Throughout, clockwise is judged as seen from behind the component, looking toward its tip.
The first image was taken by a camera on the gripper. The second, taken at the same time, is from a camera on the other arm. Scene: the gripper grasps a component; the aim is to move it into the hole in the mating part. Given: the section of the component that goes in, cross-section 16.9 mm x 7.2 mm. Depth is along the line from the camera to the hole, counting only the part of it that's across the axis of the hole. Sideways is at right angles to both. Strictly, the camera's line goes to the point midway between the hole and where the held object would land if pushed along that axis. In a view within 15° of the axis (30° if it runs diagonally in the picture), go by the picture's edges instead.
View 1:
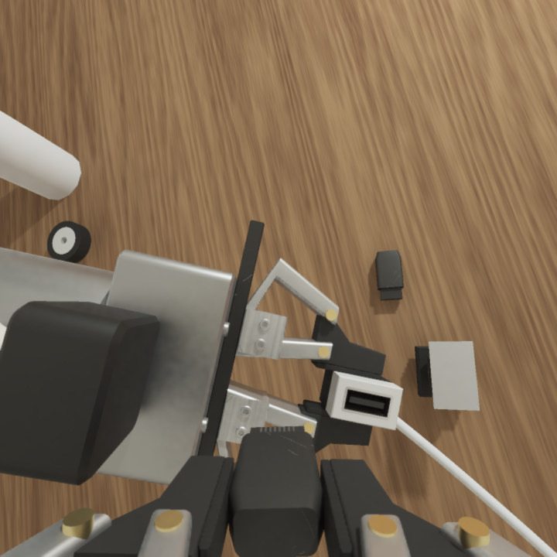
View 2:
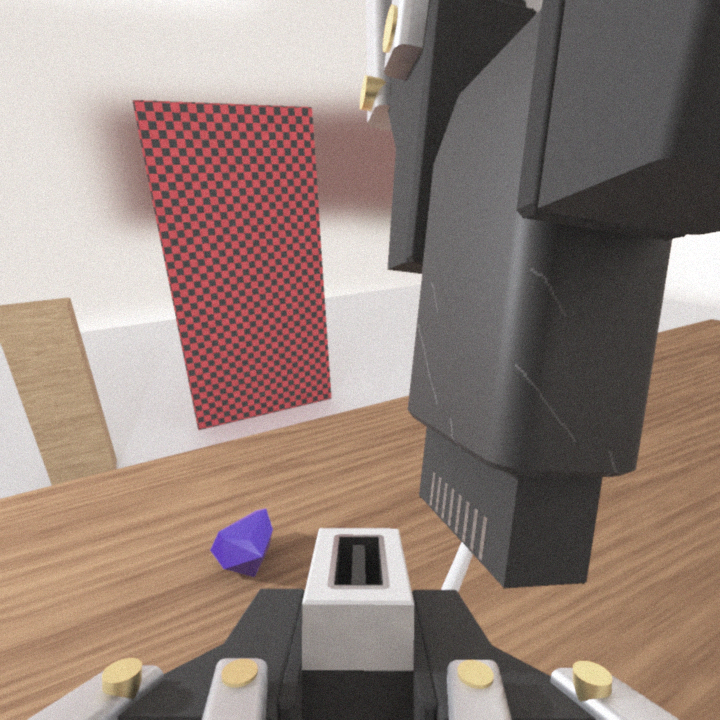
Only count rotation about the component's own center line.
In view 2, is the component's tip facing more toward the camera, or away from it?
away
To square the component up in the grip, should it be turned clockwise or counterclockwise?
clockwise
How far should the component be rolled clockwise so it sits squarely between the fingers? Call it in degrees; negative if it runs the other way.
3
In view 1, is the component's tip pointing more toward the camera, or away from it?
away
